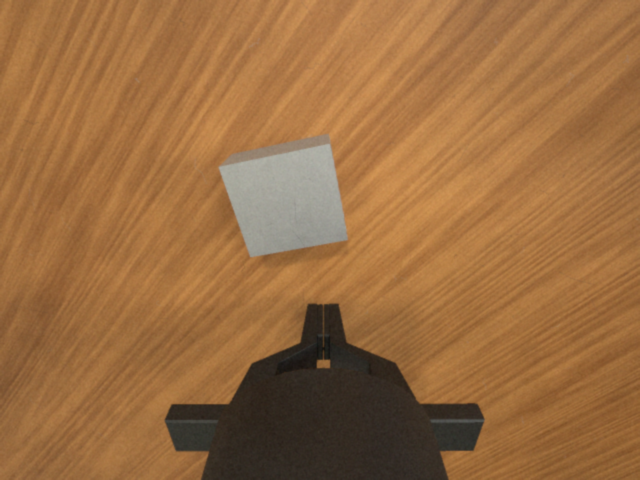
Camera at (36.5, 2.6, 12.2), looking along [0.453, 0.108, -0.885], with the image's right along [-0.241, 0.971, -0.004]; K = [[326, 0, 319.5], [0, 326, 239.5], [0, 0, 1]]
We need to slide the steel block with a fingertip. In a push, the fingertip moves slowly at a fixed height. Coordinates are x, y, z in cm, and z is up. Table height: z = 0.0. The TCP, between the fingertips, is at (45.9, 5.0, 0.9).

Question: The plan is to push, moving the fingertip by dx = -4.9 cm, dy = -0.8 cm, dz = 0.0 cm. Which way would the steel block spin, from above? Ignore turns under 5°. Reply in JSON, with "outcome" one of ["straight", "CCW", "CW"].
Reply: {"outcome": "CCW"}

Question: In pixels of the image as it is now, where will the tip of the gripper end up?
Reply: (333, 213)

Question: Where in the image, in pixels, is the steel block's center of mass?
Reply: (289, 196)

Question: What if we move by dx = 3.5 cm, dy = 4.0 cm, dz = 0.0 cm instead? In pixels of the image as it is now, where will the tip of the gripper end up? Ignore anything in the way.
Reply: (382, 383)

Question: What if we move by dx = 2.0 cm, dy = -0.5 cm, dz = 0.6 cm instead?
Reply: (302, 356)
